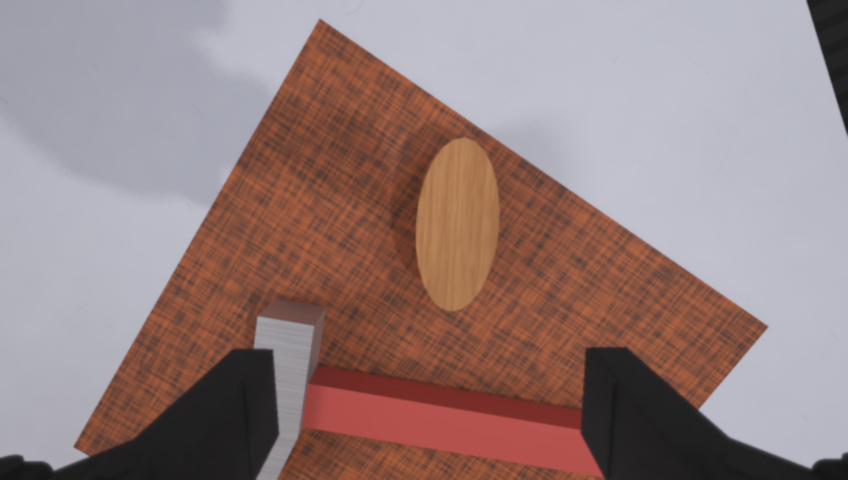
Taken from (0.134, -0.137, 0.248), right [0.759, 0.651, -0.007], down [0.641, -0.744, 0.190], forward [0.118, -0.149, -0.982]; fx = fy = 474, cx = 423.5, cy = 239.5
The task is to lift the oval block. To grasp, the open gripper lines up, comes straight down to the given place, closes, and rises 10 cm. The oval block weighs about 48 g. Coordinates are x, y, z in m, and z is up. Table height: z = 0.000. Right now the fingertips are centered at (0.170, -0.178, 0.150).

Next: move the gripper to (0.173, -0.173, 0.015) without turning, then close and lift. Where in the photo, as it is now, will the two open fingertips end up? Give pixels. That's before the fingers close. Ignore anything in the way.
(370, 254) and (507, 253)

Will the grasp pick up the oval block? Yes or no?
Yes

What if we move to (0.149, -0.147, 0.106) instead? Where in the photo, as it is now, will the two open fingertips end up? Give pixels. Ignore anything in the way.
(329, 207) and (558, 205)

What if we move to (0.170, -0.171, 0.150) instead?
(294, 371) and (603, 370)
